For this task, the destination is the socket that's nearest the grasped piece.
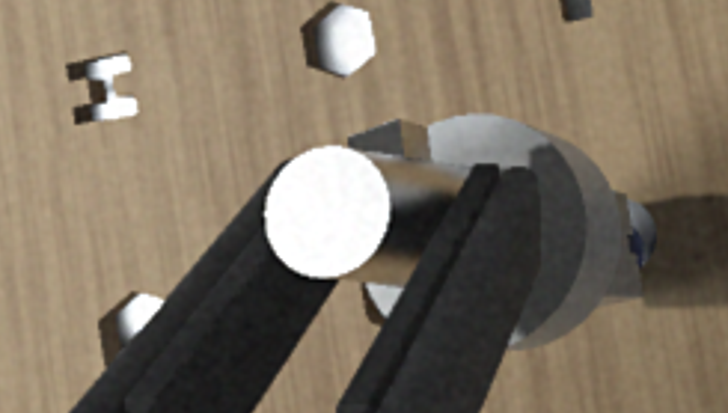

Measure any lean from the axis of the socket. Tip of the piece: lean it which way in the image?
Left
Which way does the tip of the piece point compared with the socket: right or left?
Right
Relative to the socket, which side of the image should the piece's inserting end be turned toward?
Left
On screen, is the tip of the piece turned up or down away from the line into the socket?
down
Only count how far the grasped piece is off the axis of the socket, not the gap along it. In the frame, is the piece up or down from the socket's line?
It's down from the line in the frame.
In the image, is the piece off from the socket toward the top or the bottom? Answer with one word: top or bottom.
bottom
